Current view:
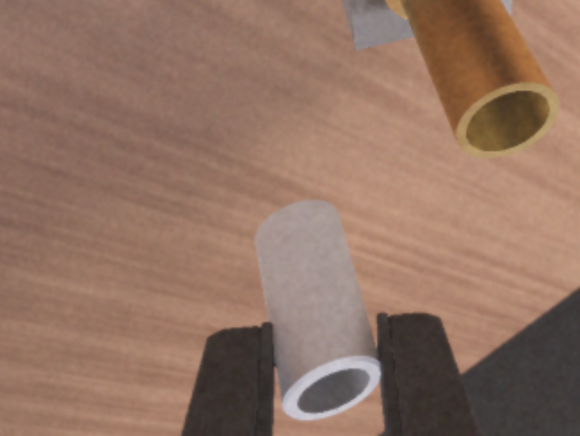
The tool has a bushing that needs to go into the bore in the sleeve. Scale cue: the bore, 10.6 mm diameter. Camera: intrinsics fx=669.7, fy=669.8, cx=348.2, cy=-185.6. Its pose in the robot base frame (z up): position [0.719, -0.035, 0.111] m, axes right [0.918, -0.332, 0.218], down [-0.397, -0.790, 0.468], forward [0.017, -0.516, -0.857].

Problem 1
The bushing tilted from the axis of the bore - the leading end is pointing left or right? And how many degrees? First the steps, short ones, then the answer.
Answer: Leading end at (297,229)
10 mm back along its center line: (318,322)
If it were straight, that would be at (312,325)
The difference has a component of 6.8 px right
At about 9.88 px/mm, that's 6.8 / 9.88 = 0.7 mm
Its rear end leans asin(0.7 / 10) = 4° that way, so its leading end points left
Answer: left, 4 deg

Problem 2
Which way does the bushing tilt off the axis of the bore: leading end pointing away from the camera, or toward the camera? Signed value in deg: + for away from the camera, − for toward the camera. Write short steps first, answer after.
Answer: Leading end at (297,229)
10 mm back along its center line: (318,322)
If it were straight, that would be at (312,325)
The difference has a component of 0.2 px toward the camera
At about 4.9 px/mm, that's 0.2 / 4.9 = 0.0 mm
Its rear end leans asin(0.0 / 10) = 0° that way
Answer: 0

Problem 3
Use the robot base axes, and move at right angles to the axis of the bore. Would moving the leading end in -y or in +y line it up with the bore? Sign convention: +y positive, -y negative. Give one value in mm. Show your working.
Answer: Move right ≈ 27.2 mm, along [0.99, -0.12, 0.00]
Move away from the camera ≈ -3.6 mm, along [-0.12, -0.99, 0.00]
y: 27.2 × -0.12 + -3.6 × -0.99 = 0.3 mm
Answer: 0.3

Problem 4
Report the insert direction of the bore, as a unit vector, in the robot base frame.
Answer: [0.00, 0.00, -1.00]

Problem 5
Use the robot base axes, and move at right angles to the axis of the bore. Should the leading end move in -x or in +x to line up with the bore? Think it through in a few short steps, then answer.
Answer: Move right ≈ 27.2 mm, along [0.99, -0.12, 0.00]
Move away from the camera ≈ -3.6 mm, along [-0.12, -0.99, 0.00]
x: 27.2 × 0.99 + -3.6 × -0.12 = 27.4 mm
Answer: +x

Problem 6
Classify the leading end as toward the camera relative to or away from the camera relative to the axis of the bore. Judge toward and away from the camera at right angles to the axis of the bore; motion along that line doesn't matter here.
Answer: away

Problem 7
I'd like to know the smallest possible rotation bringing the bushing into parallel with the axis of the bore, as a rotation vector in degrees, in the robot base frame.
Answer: [0, -4, 0]
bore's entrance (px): (508,121)
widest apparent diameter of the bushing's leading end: 88 px
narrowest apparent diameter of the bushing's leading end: 49 px
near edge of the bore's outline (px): (503,94)
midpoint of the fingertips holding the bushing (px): (325,337)
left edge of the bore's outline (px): (466,136)
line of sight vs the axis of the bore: 58 deg
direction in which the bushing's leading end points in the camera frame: [-0.28, -0.44, 0.85]
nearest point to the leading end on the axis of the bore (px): (513,132)
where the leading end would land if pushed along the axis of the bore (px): (295,217)
